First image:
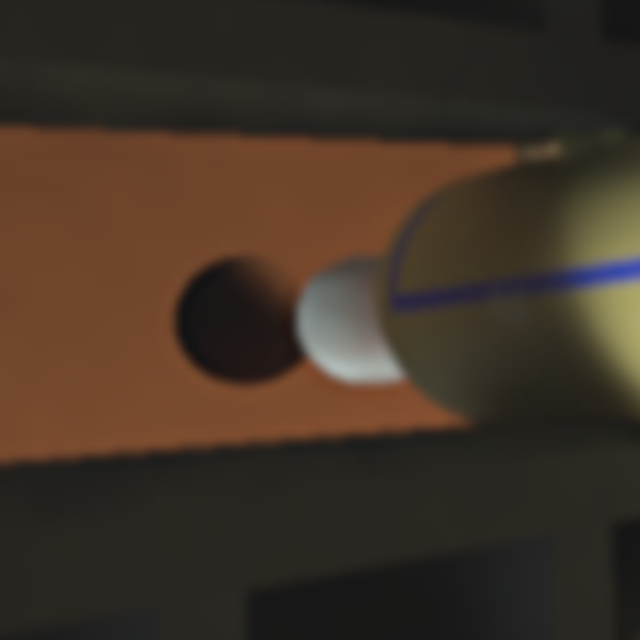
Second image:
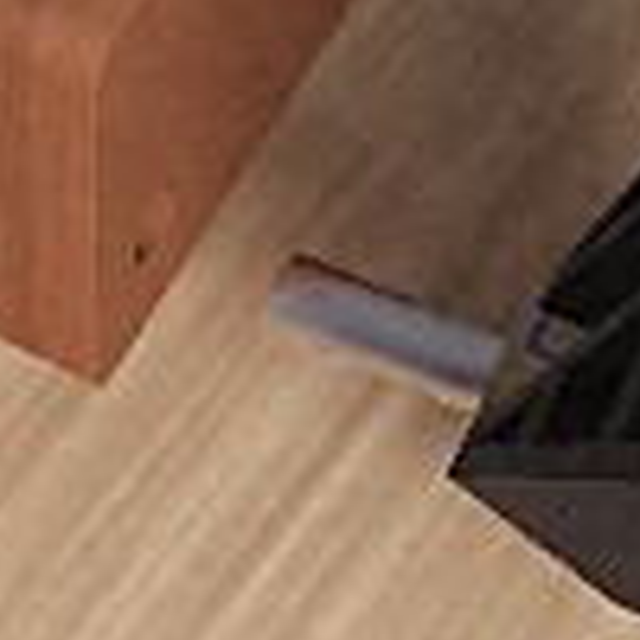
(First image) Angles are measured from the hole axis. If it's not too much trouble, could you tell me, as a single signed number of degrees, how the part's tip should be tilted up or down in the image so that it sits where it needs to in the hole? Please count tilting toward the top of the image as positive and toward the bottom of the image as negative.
+3.1°
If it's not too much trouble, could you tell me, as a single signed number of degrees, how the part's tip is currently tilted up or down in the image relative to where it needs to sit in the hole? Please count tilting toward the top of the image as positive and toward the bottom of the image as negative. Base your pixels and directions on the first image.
-3.1°
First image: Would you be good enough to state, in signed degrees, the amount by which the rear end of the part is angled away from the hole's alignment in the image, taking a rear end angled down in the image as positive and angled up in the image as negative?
-3.1°
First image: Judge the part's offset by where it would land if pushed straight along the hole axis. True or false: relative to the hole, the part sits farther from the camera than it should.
True
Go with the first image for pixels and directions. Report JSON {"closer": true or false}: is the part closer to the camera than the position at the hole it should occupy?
{"closer": false}
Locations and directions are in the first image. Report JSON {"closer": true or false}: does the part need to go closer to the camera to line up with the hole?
{"closer": true}
